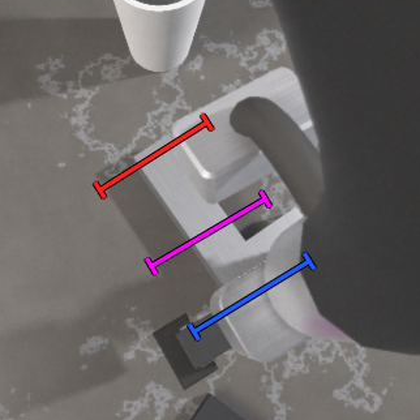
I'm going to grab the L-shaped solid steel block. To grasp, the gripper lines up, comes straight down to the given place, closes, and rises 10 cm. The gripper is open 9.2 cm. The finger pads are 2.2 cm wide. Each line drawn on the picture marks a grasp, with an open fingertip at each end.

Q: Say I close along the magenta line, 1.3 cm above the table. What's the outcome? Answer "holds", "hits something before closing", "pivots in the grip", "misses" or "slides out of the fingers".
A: holds
